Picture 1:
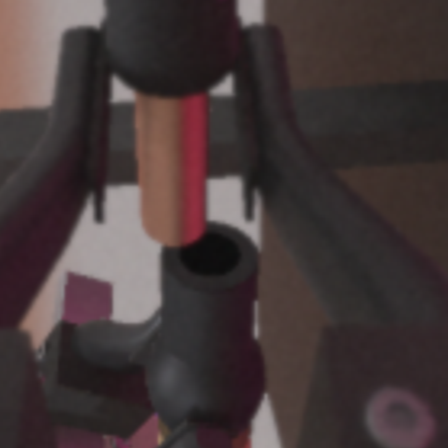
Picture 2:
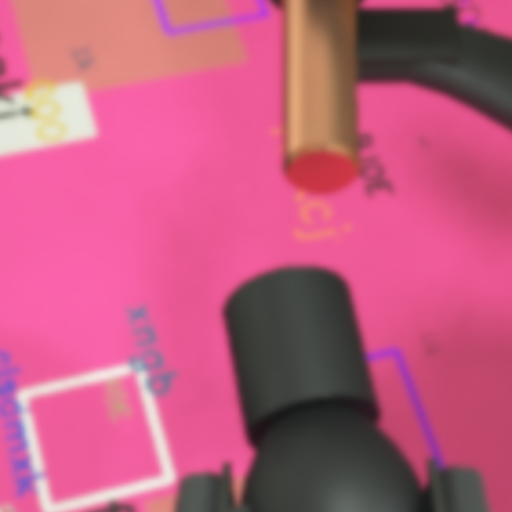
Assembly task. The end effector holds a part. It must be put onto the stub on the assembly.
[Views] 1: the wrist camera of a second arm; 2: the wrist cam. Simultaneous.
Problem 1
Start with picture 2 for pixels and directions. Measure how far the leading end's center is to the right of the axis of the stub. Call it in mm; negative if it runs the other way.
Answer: -4.8
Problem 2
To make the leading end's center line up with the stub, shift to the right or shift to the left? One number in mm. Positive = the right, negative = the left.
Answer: 4.8
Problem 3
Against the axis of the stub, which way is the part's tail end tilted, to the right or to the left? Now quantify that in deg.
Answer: Right, 10 degrees
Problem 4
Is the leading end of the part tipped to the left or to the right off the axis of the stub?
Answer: Left
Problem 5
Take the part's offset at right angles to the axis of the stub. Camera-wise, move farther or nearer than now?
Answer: Nearer
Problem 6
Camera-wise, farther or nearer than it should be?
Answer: Farther
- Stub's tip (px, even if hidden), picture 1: [174, 221]
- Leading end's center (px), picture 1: [209, 253]
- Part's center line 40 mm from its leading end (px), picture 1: [205, 406]
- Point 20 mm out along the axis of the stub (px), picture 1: [175, 294]
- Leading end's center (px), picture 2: [286, 301]
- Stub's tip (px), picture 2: [321, 173]
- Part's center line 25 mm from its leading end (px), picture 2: [323, 475]
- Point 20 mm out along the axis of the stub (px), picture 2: [324, 306]
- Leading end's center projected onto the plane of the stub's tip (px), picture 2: [286, 203]
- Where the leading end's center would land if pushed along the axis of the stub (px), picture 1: [211, 195]
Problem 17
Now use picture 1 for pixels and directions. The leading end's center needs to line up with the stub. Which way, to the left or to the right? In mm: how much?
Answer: Left, 5.8 mm
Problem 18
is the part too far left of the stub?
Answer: no
